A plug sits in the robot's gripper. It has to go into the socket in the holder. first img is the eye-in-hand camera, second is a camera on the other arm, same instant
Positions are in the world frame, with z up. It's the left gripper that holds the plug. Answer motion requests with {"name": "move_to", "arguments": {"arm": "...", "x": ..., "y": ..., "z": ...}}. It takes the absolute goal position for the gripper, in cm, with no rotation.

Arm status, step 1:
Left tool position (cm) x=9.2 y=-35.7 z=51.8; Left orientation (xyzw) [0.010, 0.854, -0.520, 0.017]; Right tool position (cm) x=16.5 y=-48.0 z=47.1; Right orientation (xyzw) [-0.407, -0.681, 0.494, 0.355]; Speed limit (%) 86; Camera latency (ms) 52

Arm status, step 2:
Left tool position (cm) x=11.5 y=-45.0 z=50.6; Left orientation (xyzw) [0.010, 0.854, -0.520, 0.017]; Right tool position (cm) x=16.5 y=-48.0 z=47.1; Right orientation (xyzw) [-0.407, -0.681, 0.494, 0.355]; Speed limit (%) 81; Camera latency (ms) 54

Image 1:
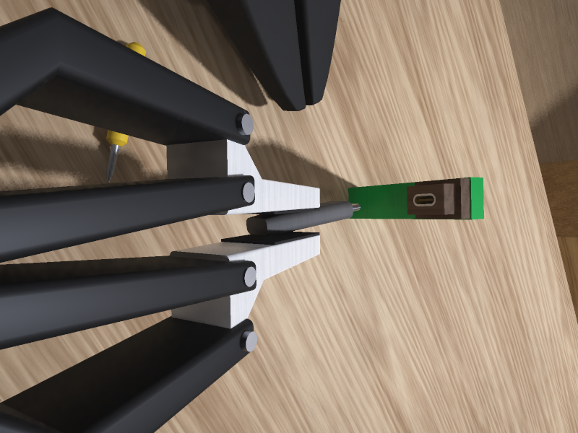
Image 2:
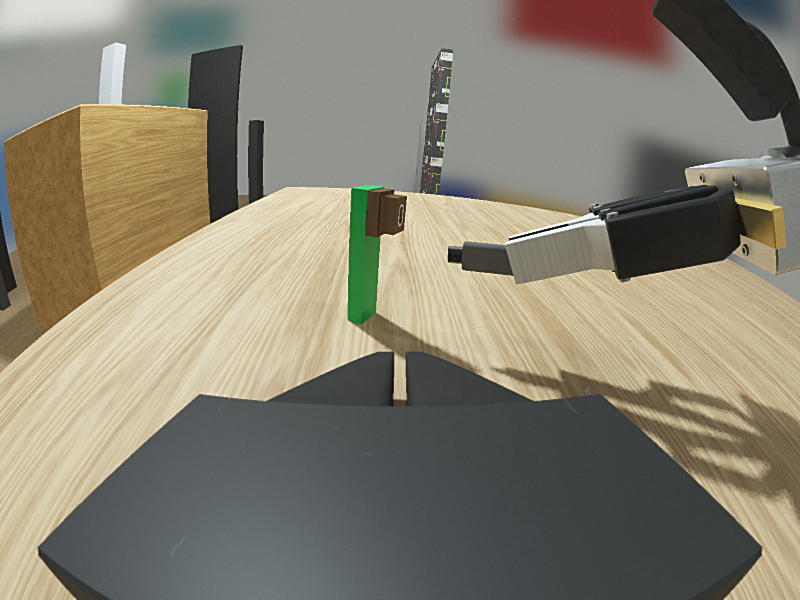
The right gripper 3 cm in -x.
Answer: {"name": "move_to", "arguments": {"arm": "right", "x": 13.5, "y": -48.0, "z": 47.1}}

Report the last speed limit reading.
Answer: 81%

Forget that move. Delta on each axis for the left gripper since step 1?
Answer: x=2.3 y=-9.3 z=-1.2
